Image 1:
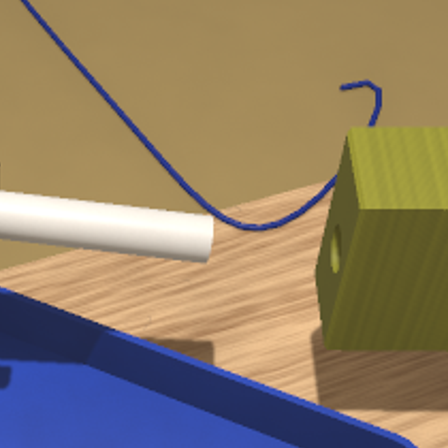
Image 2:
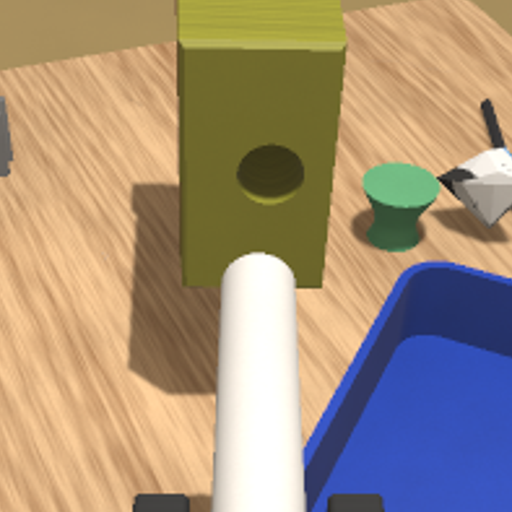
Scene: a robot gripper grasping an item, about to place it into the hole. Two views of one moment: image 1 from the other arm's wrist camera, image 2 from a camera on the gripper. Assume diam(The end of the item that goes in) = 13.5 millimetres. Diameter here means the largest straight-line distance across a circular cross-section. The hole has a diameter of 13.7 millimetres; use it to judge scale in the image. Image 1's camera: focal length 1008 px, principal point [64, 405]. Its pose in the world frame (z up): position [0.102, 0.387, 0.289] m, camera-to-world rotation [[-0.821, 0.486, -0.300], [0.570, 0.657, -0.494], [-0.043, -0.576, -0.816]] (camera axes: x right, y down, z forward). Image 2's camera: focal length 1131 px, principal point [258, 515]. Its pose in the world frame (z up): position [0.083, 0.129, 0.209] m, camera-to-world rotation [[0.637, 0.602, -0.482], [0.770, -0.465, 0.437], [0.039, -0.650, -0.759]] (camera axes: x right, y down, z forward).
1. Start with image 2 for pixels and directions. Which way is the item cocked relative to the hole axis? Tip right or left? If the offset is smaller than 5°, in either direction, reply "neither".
neither
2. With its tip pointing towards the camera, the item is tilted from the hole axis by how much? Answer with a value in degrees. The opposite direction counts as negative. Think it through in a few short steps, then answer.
Tip at [258, 286]
50 mm back along its center line: [258, 463]
If it were straight, that would be at [270, 491]
The difference has a component of 27.2 px towards the camera
At about 4.45 px/mm, that's 27.2 / 4.45 = 6.1 mm
Its tail end leans asin(6.1 / 50) = 7° that way, so its tip points away from the camera
Answer: -7
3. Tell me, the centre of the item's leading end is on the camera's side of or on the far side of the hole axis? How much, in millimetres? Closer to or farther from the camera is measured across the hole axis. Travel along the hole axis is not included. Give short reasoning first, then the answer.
Image 2: tip at [258, 286], hole at [270, 174]
Image 1: tip at [209, 240], hole at [336, 248]
Let g be the gap along the axis, d the offset away from image 2's camera, and s the offset to the right in image 2
s ≈ -3.8 mm
In image 2 it looks 19.2 mm out along the axis: 0.54 g + 0.84 d + 0.01 s = 19.2
In image 1 it looks 35.1 mm out along the axis: 0.98 g + 0.13 d - 0.15 s = 35.1
Solving: g = 35.2 mm, d = 0.3 mm
Answer: 0.3 mm to the far side
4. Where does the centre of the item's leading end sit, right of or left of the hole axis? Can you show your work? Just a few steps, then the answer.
Tip at [258, 286], hole at [270, 174]
Gap along the axis ≈ 35.2 mm
Pushed straight in, it lands at [251, 176]
Its miss has a component of 19.0 px left
Scale that way ≈ 4.95 px/mm
Offset = 19.0 / 4.95 = 3.8 mm
Answer: Left
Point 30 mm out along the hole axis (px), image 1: [228, 248]
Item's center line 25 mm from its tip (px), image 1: [122, 229]
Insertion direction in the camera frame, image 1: [1.00, 0.01, -0.06]
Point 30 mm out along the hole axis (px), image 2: [277, 266]
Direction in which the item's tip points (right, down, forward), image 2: [0.00, -0.68, 0.74]
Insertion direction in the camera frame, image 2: [-0.04, -0.76, 0.65]
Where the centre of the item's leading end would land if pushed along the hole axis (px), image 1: [334, 240]
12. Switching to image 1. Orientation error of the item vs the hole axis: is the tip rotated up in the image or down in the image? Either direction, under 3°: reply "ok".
Down
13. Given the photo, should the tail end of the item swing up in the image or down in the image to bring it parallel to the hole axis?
Down
